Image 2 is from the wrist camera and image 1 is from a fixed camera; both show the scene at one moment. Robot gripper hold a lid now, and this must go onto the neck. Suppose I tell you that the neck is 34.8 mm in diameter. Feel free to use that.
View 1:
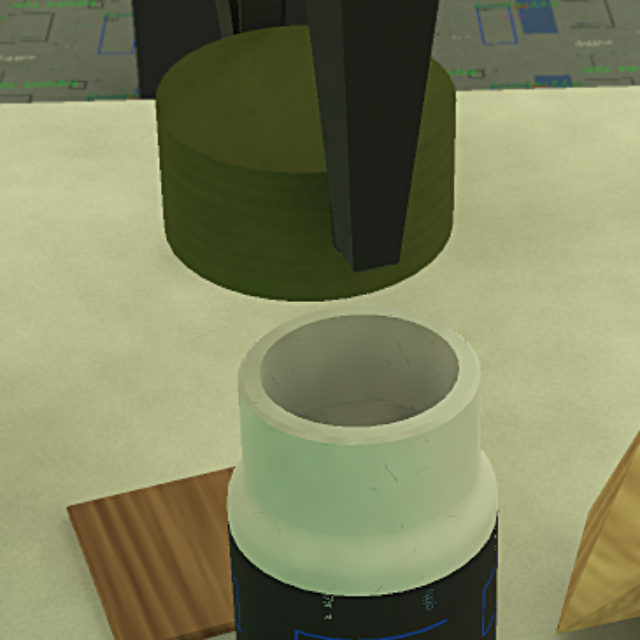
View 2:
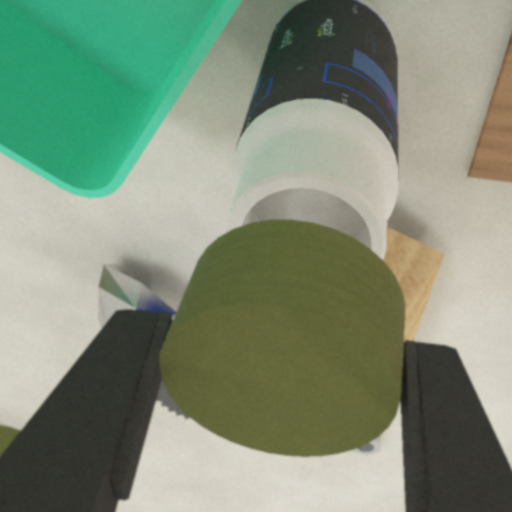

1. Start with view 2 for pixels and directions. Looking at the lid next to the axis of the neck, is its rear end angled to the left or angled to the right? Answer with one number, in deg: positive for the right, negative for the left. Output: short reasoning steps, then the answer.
Leading end at (297, 307)
10 mm back along its center line: (288, 348)
If it were straight, that would be at (292, 348)
The difference has a component of 3.4 px to the left
At about 5.85 px/mm, that's 3.4 / 5.85 = 0.6 mm
Its rear end leans asin(0.6 / 10) = 3° that way, so its leading end points to the right
Answer: -3
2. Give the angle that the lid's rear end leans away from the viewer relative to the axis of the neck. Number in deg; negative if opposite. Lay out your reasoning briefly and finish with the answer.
If it were straight, the lid would be seen about 45° from end-on
It's seen about 45° from end-on
Its rear end leans 45 - 45 = 0°
Answer: 0
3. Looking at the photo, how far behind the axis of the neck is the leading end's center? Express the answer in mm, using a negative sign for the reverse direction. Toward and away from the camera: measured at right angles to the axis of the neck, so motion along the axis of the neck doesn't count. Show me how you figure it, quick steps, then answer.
View 2: leading end at (297, 307), neck at (305, 244)
View 1: leading end at (309, 219), neck at (359, 368)
Let g be the gap along the axis, d the offset away from view 2's camera, and s the offset to the right in view 2
s ≈ 0.2 mm
In view 2 it looks 11.3 mm out along the axis: 0.63 g + 0.77 d = 11.3
In view 1 it looks -6.2 mm across the axis (right is positive): 0.96 d - 0.28 s = -6.2
Solving: g = 25.8 mm, d = -6.4 mm
Answer: -6.4
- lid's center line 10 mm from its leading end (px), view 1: (308, 156)
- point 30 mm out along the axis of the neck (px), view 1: (354, 184)
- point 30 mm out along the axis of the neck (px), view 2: (290, 348)
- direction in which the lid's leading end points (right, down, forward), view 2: [0.13, -0.76, 0.64]
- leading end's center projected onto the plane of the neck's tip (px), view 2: (310, 221)
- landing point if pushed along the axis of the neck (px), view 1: (316, 375)
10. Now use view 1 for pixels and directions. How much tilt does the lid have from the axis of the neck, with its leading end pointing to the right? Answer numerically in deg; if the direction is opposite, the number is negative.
-1
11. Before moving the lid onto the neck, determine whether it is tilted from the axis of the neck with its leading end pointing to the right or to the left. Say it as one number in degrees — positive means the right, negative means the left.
-1
